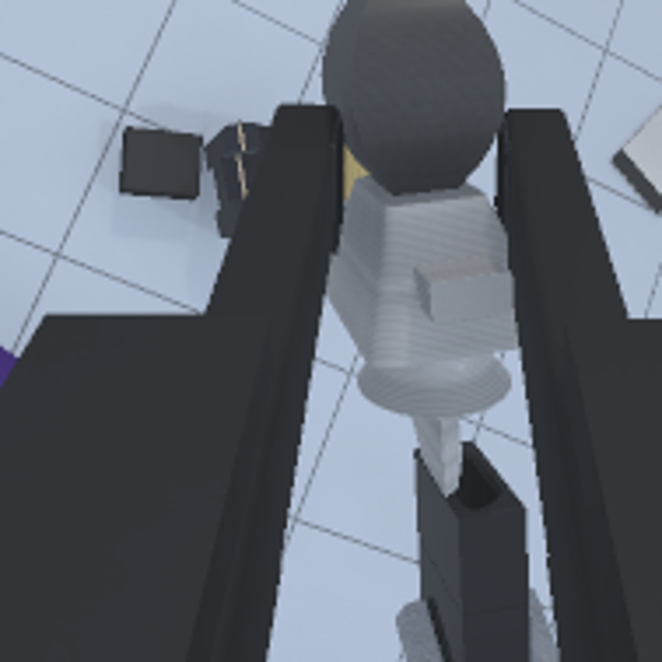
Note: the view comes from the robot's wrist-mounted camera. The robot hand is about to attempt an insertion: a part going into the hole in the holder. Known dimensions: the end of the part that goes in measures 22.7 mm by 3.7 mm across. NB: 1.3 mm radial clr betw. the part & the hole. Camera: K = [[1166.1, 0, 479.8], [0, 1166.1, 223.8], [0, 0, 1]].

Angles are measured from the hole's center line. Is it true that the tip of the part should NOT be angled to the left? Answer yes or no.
no

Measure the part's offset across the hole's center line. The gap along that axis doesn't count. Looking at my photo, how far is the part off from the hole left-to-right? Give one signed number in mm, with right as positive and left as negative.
-4.2 mm

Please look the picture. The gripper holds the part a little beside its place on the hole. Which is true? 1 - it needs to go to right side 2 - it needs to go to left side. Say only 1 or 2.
1

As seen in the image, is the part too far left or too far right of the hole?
Too far left

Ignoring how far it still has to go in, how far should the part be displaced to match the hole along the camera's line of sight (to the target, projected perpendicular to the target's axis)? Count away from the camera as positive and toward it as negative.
+16.6 mm

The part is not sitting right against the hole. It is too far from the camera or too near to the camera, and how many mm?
Too near to the camera, by 16.6 mm.
